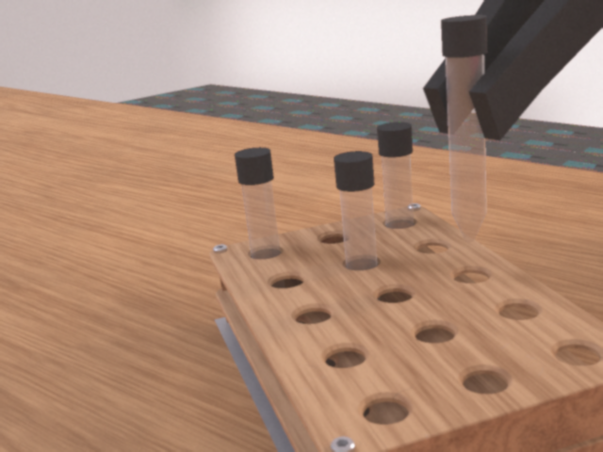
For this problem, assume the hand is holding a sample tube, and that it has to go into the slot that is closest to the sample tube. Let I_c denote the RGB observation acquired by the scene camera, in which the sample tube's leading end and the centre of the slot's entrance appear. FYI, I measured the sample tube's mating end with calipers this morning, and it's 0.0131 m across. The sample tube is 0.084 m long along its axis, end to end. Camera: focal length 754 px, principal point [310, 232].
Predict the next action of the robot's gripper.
It's lined up and straight, so push it straight in.
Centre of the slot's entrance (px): [471, 274]
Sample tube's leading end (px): [469, 240]
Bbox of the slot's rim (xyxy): [453, 267, 488, 282]
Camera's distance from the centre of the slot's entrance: 30.4 cm
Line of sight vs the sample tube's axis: 67°
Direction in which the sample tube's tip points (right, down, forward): [0.10, 0.92, 0.37]
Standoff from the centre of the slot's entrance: 15 mm
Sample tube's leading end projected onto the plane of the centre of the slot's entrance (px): [470, 274]
